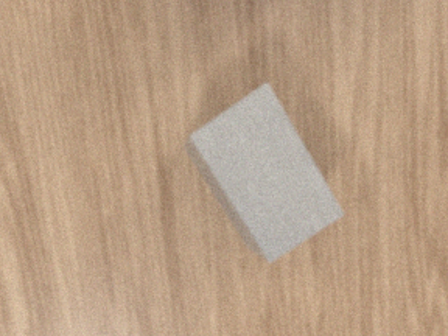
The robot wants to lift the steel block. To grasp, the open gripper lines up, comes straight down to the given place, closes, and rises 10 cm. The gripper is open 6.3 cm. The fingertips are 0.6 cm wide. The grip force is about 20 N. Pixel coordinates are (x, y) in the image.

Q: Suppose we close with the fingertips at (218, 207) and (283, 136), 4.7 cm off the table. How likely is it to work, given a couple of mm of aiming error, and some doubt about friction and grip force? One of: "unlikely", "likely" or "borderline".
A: unlikely
